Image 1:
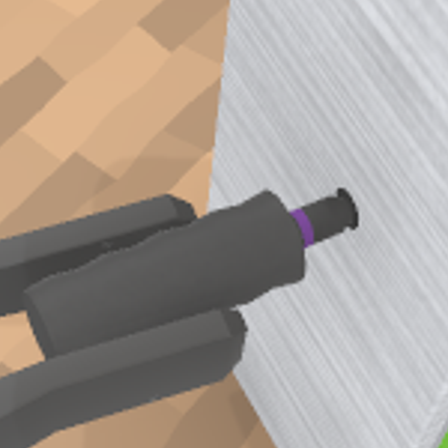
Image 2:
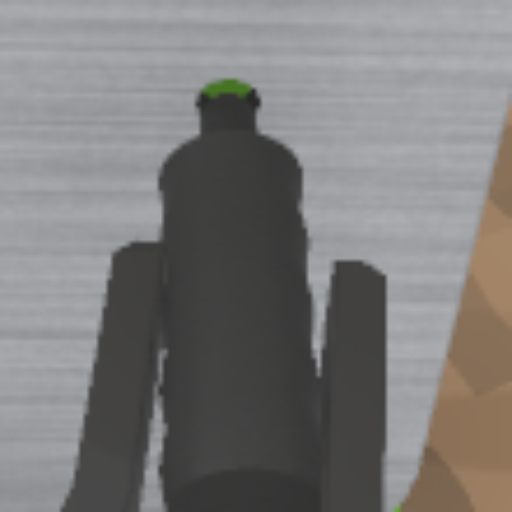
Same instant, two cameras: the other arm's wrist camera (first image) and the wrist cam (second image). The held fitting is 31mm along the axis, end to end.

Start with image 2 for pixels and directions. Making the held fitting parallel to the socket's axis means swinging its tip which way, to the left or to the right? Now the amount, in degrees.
0°
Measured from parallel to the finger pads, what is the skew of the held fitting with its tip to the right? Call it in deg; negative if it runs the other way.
-6
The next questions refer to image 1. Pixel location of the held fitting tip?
[345, 210]
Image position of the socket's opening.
[347, 208]
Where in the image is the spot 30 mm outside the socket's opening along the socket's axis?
[51, 330]
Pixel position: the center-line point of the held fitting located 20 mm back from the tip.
[152, 289]
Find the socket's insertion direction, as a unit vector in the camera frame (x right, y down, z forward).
[0.90, -0.38, 0.23]
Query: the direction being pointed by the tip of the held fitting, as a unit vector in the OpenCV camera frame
[0.90, -0.38, 0.22]
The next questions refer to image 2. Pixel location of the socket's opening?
[228, 103]
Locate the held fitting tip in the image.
[227, 106]
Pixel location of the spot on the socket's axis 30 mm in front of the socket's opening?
[246, 494]
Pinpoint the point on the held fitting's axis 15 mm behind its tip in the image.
[235, 282]
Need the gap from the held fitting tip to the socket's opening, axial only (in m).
0.0002 m
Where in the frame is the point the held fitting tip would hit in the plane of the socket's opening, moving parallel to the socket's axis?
[227, 105]
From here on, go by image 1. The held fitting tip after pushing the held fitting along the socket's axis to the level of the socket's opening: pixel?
[346, 209]
